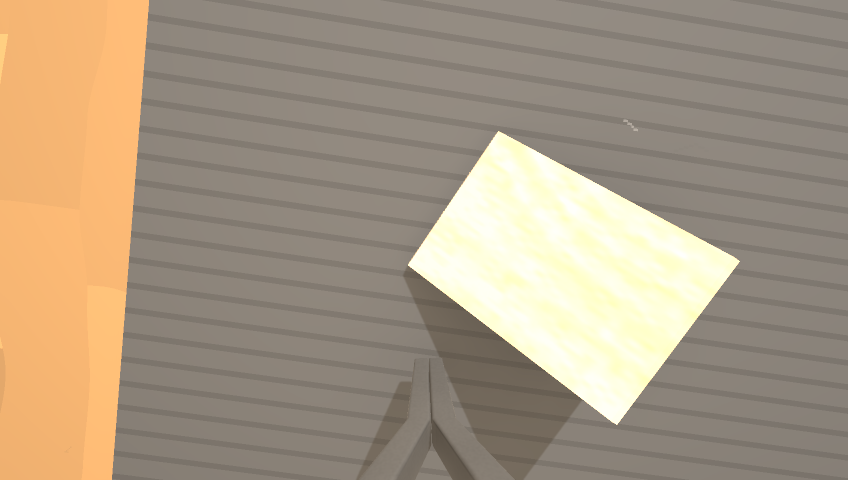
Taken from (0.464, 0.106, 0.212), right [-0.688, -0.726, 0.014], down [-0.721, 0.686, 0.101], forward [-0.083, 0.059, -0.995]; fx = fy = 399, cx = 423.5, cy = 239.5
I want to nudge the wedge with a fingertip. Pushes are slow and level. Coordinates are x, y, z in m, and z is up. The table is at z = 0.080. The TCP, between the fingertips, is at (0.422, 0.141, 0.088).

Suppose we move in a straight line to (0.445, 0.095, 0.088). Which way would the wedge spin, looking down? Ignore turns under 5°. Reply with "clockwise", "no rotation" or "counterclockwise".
clockwise

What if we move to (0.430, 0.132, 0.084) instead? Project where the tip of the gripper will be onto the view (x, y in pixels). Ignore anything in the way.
(433, 330)

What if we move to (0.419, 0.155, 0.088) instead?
(404, 405)
